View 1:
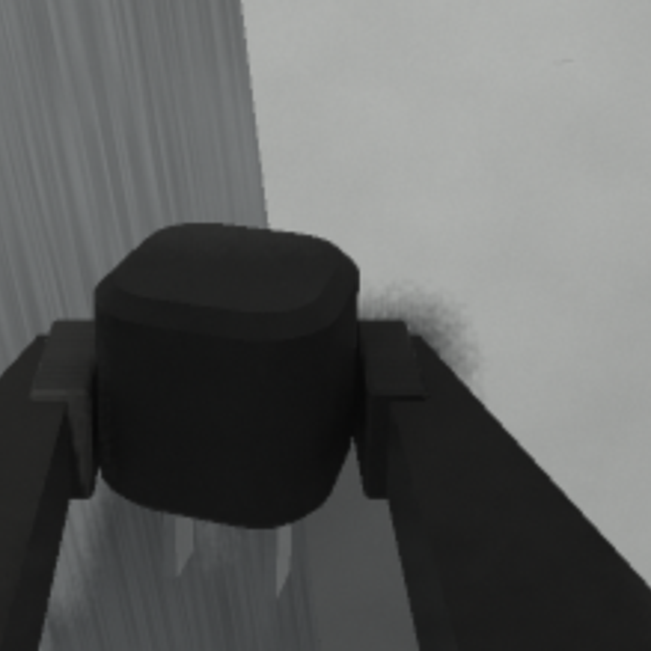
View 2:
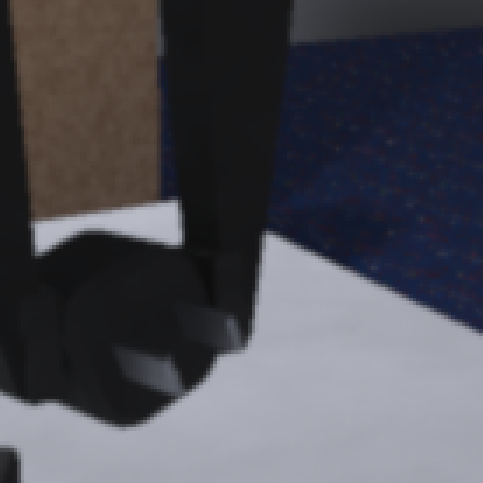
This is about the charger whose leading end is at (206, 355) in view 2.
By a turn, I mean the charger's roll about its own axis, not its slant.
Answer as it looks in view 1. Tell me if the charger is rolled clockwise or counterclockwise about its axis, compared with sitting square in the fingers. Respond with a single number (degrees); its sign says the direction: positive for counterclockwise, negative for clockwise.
-18

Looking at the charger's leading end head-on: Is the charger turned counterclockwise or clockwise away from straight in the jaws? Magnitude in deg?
18° counterclockwise
